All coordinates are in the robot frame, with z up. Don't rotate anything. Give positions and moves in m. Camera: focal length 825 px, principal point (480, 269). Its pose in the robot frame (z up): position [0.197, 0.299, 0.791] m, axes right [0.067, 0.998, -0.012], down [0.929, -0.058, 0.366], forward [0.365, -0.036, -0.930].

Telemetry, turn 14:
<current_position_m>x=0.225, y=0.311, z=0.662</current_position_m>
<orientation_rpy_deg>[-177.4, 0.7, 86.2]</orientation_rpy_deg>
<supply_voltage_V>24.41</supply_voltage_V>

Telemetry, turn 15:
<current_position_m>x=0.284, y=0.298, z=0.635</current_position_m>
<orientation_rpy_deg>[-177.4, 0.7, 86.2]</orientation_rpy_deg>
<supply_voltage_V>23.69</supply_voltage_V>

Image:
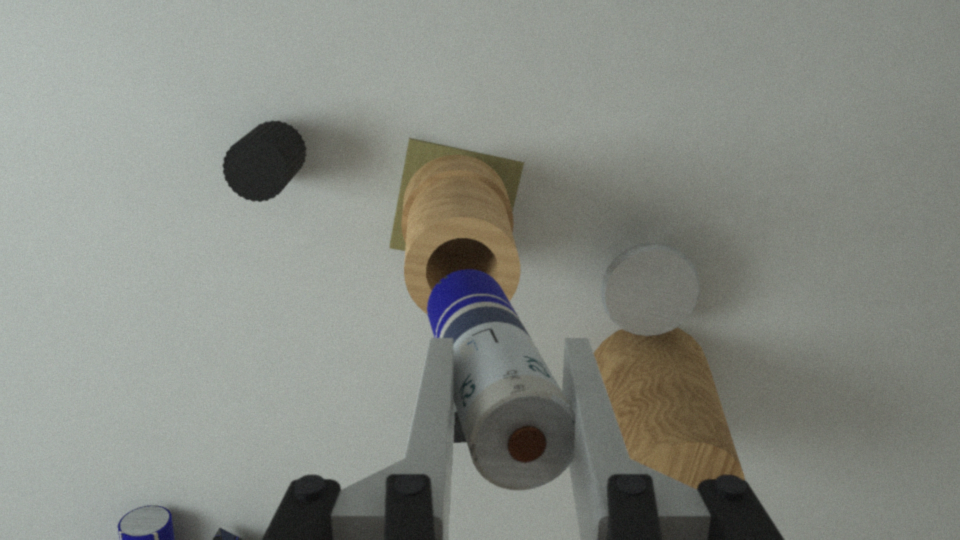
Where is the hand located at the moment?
x=0.284, y=0.298, z=0.635

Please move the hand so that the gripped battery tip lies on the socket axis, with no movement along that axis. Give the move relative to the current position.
x=0.001, y=0.000, z=0.000

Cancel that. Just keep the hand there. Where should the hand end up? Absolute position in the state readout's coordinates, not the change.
x=0.284, y=0.298, z=0.635
